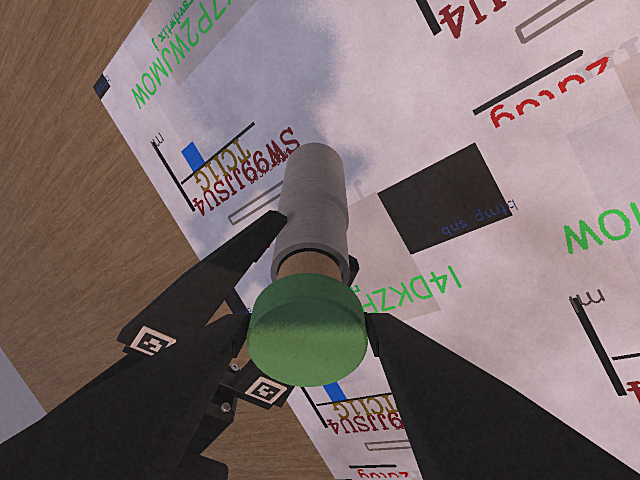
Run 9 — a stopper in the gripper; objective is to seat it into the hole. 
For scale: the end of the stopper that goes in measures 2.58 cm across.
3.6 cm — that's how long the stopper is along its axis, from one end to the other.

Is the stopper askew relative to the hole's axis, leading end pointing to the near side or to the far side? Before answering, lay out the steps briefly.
If it were straight, the stopper would be seen about 40° from end-on
It's seen about 34° from end-on
Its rear end leans 40 - 34 = 6° to the near side, so its leading end points to the far side
=> Far side
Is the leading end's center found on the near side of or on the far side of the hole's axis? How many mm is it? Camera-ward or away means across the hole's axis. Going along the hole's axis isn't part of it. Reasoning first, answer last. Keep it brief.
Leading end at (309, 278), hole at (310, 274)
Gap along the axis ≈ 4.7 mm
Pushed straight in, it lands at (309, 270)
Its miss has a component of 4.2 px to the near side
Scale that way ≈ 2.0 px/mm
Offset = 4.2 / 2.0 = 2.1 mm
=> Near side, 2.1 mm
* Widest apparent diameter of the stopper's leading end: 63 px
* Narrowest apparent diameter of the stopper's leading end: 52 px
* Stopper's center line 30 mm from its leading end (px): (307, 333)
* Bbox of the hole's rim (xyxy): [276, 247, 343, 299]
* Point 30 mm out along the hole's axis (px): (307, 333)
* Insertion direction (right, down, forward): [0.01, -0.57, 0.82]
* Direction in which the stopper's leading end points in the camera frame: [-0.01, -0.48, 0.88]
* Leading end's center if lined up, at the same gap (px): (309, 282)
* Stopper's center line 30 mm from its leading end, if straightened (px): (306, 340)
